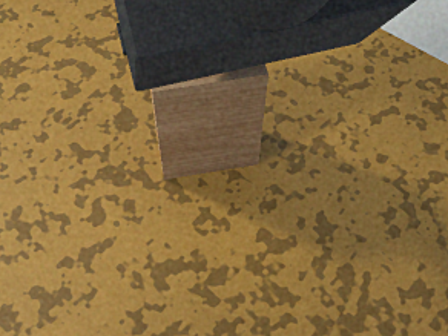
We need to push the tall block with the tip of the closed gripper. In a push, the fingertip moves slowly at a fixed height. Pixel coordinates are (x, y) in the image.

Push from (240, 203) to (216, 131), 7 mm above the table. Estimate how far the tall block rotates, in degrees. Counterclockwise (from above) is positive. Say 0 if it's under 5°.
29
